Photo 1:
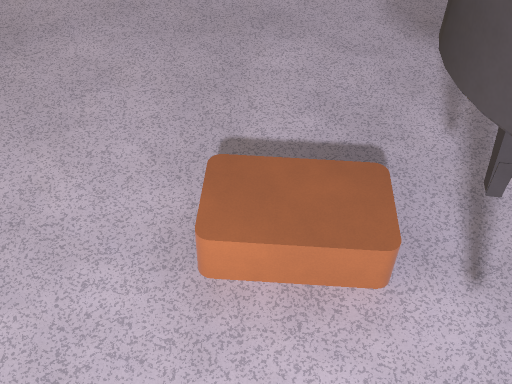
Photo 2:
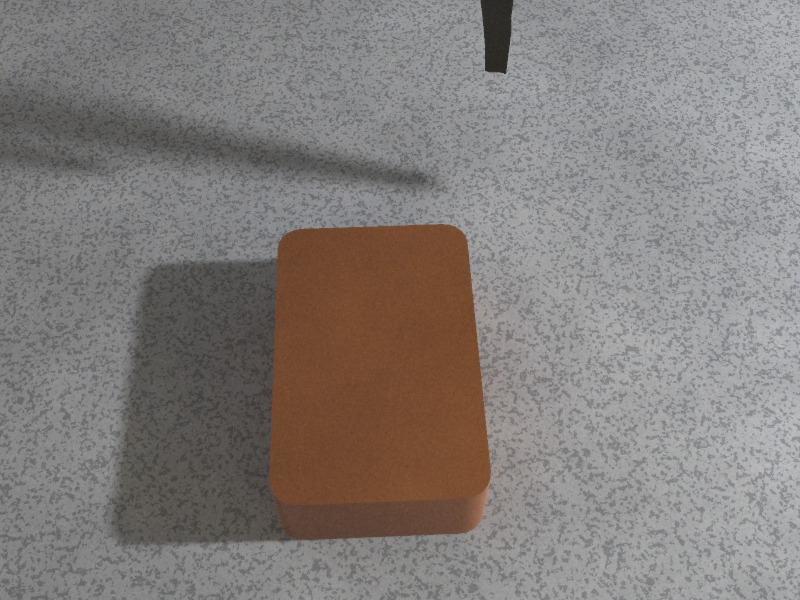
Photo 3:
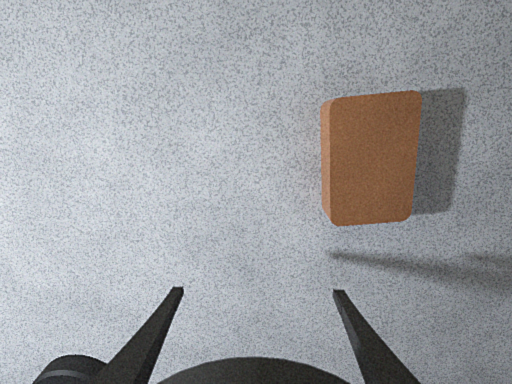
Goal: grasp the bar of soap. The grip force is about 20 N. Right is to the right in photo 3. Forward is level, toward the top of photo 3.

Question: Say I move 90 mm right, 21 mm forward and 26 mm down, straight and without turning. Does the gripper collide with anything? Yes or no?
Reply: No
